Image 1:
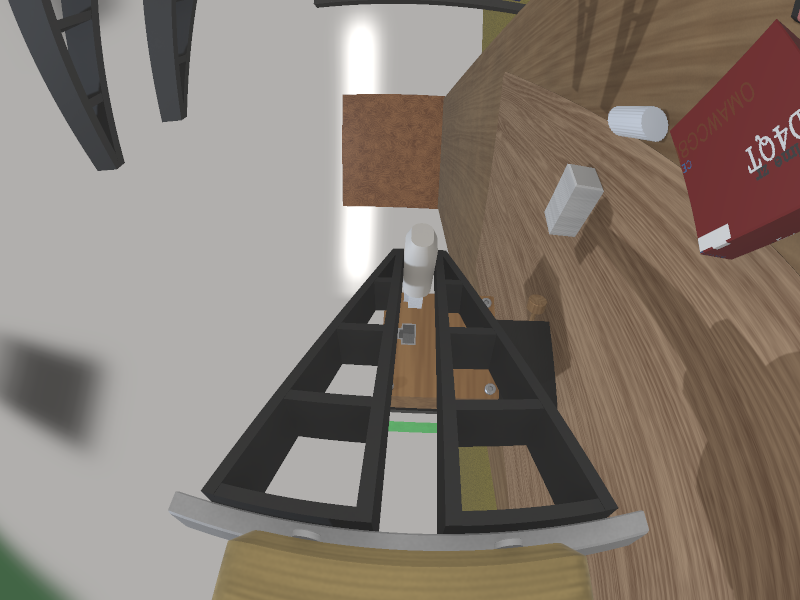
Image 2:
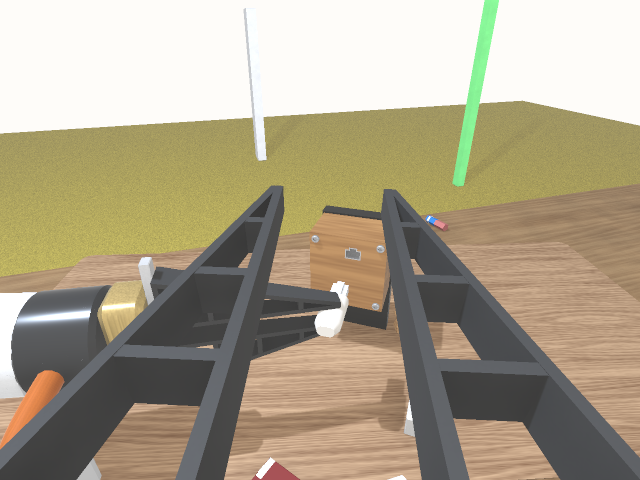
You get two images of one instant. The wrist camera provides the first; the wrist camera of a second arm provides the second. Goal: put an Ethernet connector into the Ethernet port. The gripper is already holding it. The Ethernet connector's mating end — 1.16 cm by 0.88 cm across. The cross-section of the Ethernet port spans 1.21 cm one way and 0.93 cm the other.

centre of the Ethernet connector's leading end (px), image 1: (414, 298)
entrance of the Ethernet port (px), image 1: (408, 334)
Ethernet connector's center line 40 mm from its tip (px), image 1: (421, 247)
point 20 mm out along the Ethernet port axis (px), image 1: (409, 321)
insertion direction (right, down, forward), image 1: [-0.01, 0.46, 0.89]
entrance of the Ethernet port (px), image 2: (352, 254)
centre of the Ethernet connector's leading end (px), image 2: (341, 287)
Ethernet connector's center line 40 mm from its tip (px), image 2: (328, 323)
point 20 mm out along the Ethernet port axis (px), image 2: (346, 267)
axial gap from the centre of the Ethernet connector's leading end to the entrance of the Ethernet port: 44.5 mm
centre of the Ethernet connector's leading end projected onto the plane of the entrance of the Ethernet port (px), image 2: (354, 257)
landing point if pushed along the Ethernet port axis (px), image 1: (412, 331)
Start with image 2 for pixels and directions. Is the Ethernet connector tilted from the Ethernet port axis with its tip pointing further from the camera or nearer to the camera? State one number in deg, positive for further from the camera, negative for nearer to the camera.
-0.6
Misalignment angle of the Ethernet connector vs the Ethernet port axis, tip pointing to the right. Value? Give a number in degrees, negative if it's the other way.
-3.5
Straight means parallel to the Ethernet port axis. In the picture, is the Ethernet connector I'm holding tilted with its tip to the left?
Yes
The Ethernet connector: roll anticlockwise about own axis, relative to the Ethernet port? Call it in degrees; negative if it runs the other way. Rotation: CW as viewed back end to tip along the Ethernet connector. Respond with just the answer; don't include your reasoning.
0.0
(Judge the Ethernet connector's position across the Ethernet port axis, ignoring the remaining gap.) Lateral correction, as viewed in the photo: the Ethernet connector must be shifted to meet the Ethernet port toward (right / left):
Left
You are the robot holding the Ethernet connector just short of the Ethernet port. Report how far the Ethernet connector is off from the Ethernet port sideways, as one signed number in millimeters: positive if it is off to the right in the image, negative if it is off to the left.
+2.7 mm
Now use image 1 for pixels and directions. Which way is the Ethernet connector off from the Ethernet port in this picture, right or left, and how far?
Right, 2.5 mm
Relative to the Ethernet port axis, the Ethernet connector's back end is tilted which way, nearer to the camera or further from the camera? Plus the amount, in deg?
further, 3.1°
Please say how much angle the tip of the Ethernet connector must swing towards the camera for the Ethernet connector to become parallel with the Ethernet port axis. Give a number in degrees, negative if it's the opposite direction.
-3.1
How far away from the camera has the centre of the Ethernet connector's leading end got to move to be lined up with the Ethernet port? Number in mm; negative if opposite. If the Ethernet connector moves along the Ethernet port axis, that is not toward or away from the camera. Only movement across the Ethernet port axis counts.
-2.0
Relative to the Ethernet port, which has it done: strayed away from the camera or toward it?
away
